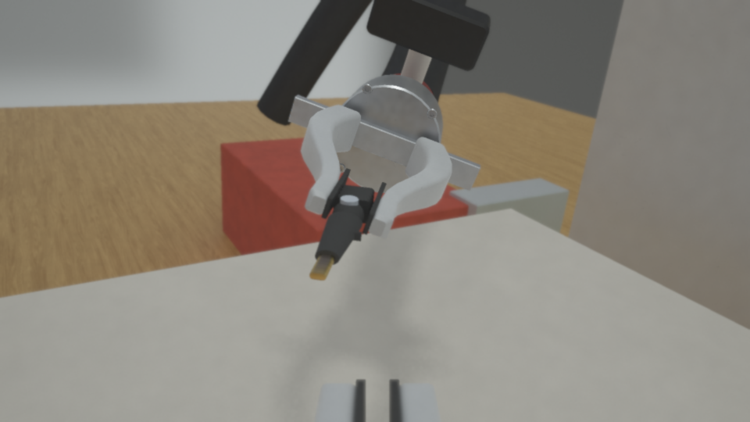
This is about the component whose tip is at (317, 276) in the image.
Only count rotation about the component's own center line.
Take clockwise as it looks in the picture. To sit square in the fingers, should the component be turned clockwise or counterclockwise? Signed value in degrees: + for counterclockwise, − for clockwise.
-15
